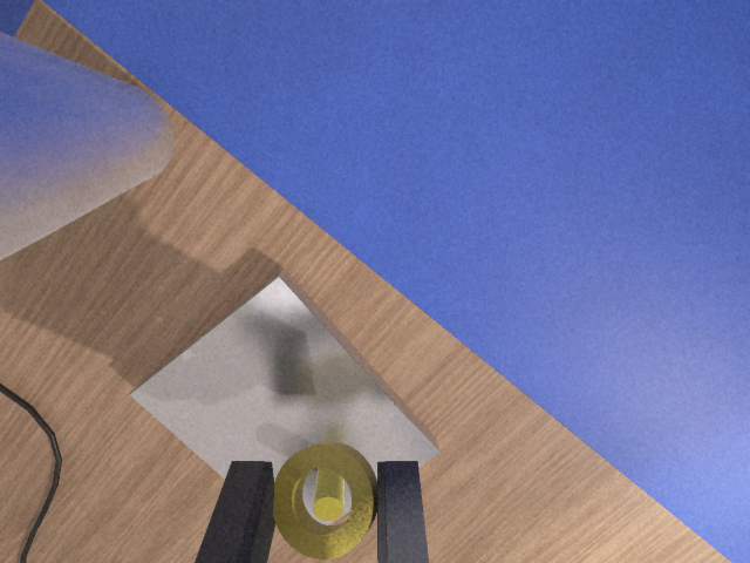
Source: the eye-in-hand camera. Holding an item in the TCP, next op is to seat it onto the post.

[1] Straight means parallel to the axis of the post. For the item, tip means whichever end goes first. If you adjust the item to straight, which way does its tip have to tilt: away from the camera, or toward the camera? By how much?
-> Toward the camera, 30.2 degrees
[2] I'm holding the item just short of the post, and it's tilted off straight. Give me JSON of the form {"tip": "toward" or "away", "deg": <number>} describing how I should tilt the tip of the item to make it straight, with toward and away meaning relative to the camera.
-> {"tip": "toward", "deg": 30.2}
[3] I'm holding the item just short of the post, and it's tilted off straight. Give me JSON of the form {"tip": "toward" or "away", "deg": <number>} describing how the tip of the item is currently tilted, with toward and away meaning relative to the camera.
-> {"tip": "away", "deg": 30.2}
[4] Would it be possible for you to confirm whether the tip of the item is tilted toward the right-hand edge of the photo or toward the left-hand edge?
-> It is tilted toward the right-hand edge.
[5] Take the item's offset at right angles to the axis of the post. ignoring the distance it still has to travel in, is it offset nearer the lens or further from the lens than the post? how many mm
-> nearer the lens, 15 mm
